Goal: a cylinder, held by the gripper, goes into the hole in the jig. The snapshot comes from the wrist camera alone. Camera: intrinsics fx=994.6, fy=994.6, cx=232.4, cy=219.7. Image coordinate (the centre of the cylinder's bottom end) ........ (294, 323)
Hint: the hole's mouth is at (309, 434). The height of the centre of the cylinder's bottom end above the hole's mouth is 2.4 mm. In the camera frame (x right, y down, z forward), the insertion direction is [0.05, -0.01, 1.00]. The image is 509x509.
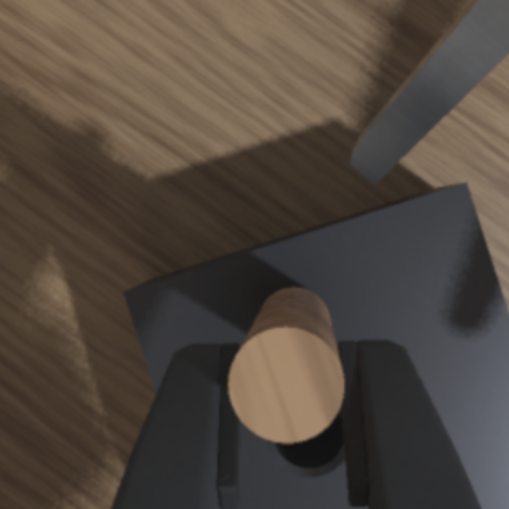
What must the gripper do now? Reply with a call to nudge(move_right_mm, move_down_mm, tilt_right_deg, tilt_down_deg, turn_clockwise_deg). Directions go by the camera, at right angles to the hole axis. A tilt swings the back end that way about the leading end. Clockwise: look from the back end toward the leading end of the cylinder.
nudge(2.7, 20.3, 1, 1, 0)
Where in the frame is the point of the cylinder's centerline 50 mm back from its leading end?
(289, 362)
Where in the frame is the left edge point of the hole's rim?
(272, 433)
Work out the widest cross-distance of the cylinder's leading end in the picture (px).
72 px
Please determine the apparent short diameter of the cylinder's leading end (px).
71 px
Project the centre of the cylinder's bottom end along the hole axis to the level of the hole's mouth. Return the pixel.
(294, 321)
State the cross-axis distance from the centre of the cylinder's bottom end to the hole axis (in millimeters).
20.5 mm
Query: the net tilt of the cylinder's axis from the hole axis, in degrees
1°
